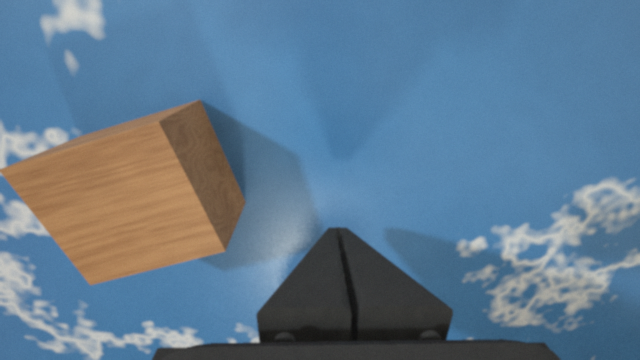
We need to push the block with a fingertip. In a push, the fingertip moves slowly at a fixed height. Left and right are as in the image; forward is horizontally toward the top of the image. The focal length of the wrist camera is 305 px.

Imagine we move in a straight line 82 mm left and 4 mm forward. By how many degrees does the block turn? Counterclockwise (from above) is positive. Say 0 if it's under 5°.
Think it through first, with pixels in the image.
The push goes from (337, 233) to (146, 228).
In the image, it goes mostly left.
The center of mass is at (146, 189). Projected to the push's height, it's at (136, 199).
The push's line passes below the center of mass.
Pushing left, below the center of mass, turns it clockwise.
Answer: -31

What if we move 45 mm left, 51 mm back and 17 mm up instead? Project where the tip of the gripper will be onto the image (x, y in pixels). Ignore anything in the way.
(239, 349)

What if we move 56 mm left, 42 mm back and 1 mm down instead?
(222, 304)

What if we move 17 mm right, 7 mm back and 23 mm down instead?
(366, 218)

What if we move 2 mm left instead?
(332, 233)

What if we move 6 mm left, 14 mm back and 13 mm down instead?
(322, 242)
